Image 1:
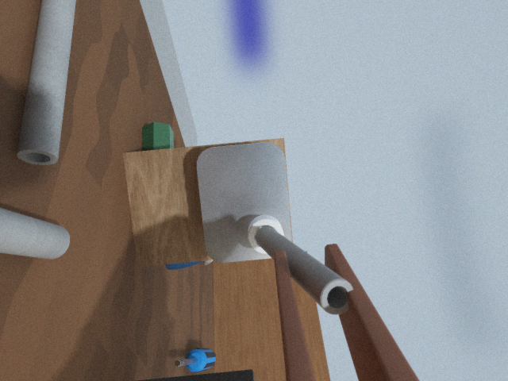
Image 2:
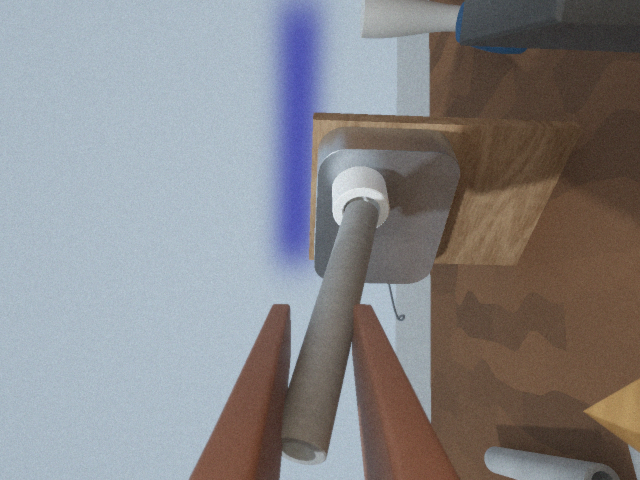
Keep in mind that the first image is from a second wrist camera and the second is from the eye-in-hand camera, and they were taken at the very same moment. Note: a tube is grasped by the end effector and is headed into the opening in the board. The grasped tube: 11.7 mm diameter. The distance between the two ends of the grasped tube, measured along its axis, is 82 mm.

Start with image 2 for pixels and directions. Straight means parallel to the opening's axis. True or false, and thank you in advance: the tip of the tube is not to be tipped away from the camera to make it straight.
True
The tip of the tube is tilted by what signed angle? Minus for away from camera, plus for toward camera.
-4°
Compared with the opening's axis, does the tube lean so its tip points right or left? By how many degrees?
13 deg right
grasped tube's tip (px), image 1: [265, 237]
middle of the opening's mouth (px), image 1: [265, 236]
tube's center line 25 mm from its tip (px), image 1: [280, 249]
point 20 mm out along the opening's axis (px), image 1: [267, 245]
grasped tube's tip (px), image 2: [361, 214]
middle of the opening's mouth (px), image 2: [361, 211]
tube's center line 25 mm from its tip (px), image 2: [348, 263]
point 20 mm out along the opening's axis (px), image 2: [365, 252]
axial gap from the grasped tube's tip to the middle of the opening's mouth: 1 mm
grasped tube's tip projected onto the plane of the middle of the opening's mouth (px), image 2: [361, 211]
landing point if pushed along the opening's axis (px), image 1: [265, 236]
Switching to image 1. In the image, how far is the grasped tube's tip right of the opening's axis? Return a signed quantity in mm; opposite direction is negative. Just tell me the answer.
0
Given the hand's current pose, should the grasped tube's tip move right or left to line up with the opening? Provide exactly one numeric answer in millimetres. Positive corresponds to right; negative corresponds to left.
0
